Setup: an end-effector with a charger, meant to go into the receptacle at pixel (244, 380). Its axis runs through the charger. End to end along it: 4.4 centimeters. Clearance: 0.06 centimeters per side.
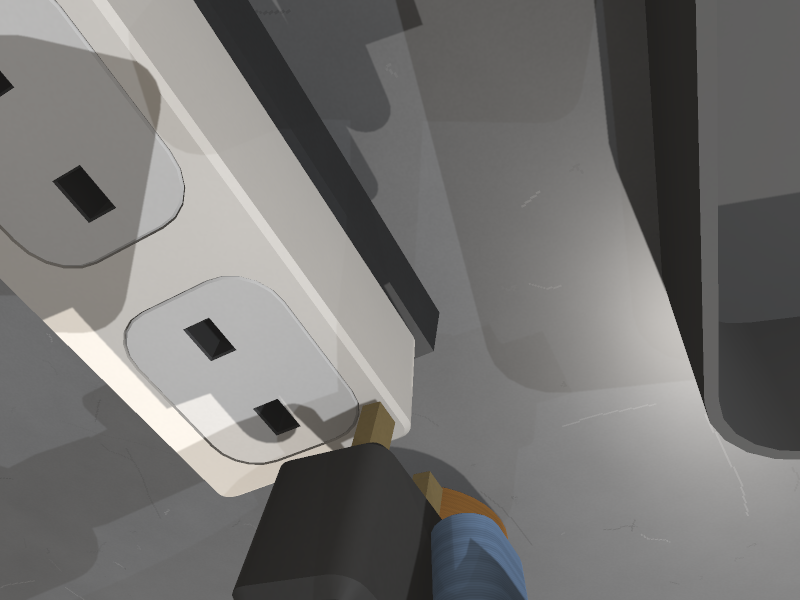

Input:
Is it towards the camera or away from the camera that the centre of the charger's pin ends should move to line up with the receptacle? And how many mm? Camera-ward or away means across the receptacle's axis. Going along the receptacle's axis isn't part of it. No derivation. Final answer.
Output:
Towards, 10 mm

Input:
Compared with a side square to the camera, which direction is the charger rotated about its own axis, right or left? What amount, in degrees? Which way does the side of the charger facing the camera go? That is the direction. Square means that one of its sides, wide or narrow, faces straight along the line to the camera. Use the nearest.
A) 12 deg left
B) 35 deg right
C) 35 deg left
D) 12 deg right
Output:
C

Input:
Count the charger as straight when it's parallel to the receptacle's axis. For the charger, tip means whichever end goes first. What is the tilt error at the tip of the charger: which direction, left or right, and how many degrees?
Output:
Right, 6°

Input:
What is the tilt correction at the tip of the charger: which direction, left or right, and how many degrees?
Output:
Left, 6°

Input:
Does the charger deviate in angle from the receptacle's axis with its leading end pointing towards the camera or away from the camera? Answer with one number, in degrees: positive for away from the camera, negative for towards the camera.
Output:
-5

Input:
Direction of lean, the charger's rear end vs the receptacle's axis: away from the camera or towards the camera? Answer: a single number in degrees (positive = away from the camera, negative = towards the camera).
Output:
5

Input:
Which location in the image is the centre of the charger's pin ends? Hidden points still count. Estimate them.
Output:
(405,447)

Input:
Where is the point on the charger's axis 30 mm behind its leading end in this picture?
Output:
(377,585)

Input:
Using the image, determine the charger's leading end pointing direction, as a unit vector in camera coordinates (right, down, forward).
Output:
[0.15, -0.60, 0.78]

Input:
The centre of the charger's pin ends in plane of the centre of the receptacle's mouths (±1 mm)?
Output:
Yes

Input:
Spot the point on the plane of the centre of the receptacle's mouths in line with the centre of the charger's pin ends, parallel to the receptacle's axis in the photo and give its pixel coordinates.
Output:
(405,445)

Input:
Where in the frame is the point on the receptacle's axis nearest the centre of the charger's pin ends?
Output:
(244,382)
